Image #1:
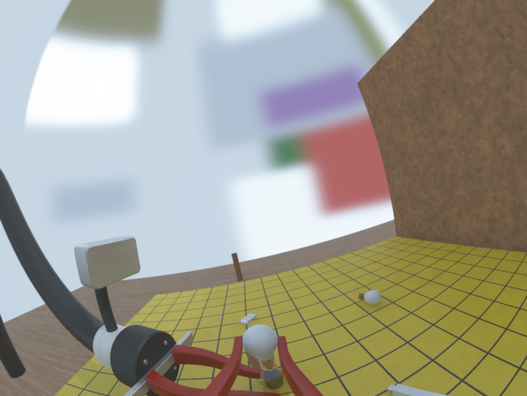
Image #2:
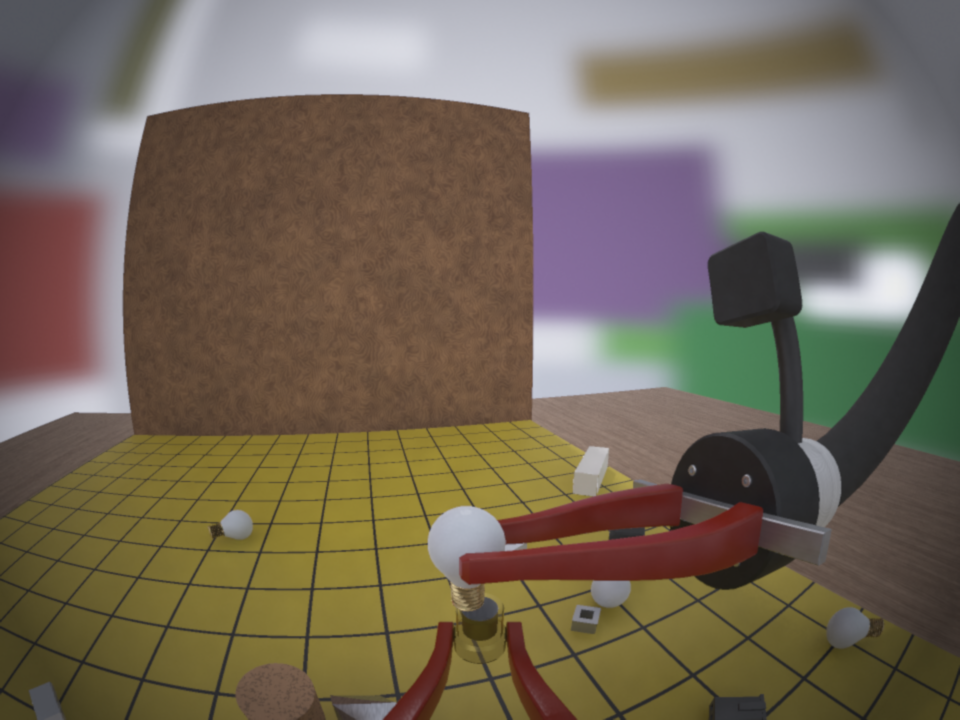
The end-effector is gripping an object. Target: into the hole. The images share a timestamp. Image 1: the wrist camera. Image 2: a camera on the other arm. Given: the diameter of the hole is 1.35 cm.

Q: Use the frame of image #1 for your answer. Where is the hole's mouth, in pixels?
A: (271, 374)

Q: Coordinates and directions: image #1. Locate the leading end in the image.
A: (269, 366)

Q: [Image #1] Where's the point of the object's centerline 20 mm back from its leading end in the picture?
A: (262, 348)

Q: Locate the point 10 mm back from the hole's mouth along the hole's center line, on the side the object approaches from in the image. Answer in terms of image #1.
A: (268, 365)

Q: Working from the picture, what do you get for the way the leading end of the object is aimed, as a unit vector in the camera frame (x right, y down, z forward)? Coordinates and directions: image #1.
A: [0.25, 0.97, -0.05]

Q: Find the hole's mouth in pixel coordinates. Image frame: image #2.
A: (479, 608)

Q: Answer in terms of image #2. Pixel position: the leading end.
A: (468, 600)

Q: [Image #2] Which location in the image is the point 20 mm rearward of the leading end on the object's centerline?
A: (466, 559)

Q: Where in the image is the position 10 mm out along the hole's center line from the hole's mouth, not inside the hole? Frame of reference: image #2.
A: (479, 589)

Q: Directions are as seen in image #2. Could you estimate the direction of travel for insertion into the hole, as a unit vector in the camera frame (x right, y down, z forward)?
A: [0.00, 0.99, 0.16]

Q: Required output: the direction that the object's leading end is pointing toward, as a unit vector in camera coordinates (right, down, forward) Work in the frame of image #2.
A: [0.00, 0.99, 0.16]

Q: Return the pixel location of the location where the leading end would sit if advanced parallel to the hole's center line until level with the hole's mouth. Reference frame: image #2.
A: (468, 610)

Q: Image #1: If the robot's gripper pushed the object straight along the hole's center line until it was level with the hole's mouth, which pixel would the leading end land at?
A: (270, 370)

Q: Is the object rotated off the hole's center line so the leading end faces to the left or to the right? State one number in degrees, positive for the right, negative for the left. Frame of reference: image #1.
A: 0

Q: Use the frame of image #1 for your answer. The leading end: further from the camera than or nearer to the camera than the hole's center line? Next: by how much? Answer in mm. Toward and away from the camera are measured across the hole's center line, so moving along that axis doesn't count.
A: Further, 4.3 mm

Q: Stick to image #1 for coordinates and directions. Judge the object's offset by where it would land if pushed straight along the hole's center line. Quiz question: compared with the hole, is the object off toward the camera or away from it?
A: Away from it
